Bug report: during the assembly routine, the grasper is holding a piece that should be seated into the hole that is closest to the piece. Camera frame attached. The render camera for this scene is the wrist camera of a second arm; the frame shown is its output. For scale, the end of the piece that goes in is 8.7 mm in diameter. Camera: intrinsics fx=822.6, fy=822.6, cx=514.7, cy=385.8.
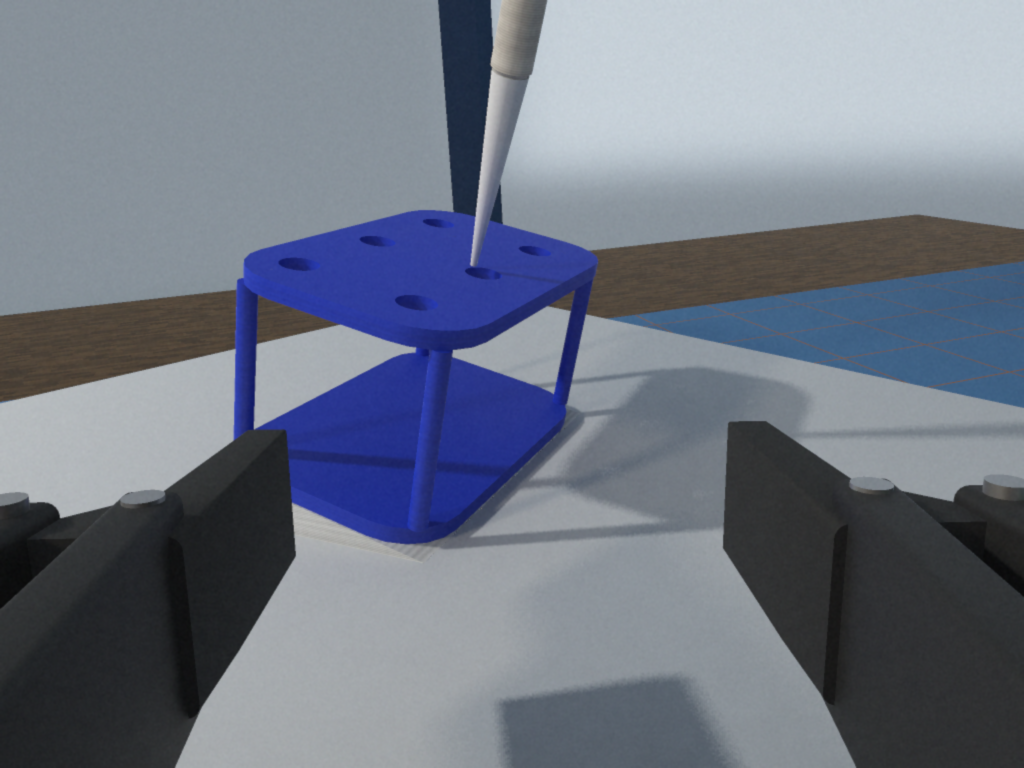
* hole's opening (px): (483, 273)
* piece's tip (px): (473, 264)
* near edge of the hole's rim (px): (482, 278)
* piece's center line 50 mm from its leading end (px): (509, 78)
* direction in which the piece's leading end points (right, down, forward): [-0.19, 0.76, 0.62]
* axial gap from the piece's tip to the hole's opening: 1 mm
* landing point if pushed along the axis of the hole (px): (473, 269)
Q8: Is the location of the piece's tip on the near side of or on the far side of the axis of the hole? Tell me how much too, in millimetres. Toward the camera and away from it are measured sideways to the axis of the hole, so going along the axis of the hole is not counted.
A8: far side, 2 mm
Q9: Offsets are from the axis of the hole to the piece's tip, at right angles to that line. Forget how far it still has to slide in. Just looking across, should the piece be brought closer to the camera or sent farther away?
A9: closer
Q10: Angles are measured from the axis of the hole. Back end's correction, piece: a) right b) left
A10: b
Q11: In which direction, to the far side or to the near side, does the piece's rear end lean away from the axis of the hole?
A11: near side
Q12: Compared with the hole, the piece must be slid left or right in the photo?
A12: Right
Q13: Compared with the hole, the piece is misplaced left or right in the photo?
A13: Left
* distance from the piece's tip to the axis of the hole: 4 mm
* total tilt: 15°
